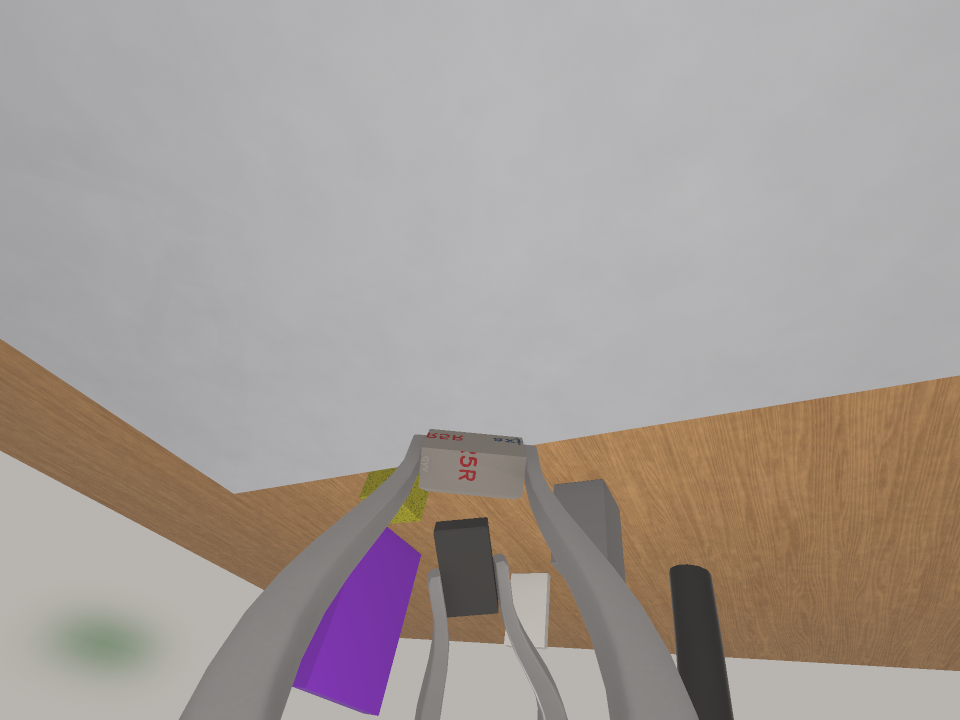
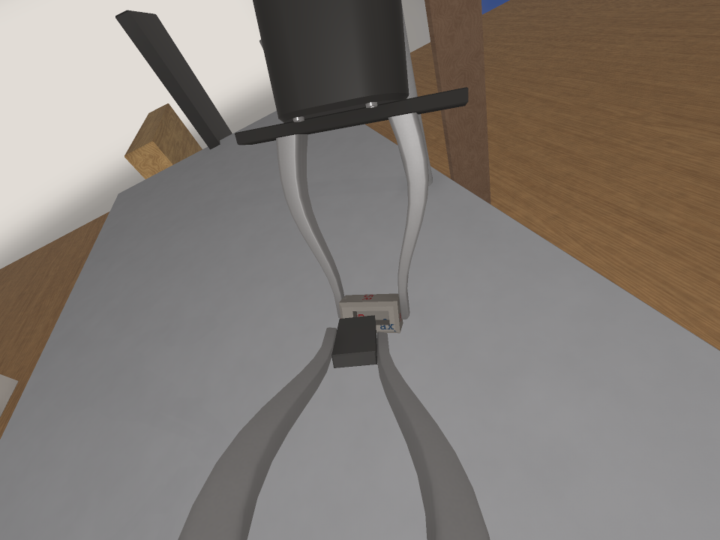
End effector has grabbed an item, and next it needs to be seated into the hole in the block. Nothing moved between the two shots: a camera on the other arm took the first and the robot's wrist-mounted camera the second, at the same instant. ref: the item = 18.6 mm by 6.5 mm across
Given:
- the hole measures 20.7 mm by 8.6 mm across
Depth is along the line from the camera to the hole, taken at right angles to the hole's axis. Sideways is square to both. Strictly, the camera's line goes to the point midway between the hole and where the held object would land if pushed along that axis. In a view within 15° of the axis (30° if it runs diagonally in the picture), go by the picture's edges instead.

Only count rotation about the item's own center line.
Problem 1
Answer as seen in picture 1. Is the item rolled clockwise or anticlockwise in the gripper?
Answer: clockwise

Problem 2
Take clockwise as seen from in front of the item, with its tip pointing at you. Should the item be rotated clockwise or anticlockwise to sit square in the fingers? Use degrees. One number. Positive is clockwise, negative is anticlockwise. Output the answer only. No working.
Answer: -12.0

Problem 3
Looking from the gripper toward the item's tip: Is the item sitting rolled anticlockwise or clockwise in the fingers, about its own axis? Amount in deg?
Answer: 12.0 deg anticlockwise
